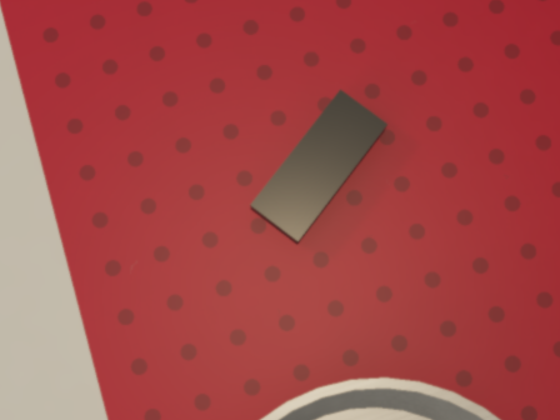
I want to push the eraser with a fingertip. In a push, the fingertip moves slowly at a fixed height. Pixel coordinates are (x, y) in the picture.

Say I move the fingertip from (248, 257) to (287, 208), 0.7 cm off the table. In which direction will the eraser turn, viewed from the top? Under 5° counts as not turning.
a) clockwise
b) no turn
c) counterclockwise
b
